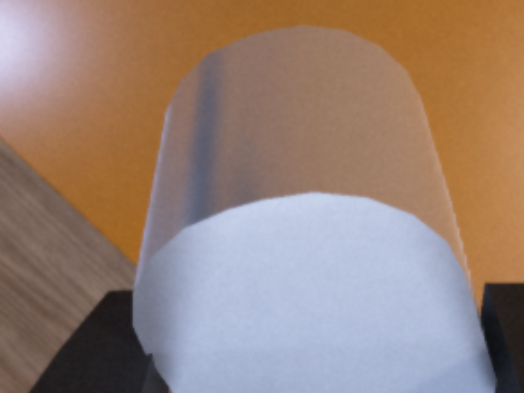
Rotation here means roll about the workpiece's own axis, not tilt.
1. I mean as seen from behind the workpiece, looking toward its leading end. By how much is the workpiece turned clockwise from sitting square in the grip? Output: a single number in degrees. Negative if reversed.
-17

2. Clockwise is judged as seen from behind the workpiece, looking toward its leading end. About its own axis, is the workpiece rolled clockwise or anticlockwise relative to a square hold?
Anticlockwise

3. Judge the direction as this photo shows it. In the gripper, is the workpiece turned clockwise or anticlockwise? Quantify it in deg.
Anticlockwise, 17 deg

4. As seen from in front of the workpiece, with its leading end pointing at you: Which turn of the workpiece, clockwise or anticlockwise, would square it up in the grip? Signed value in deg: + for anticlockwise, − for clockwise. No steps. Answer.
17
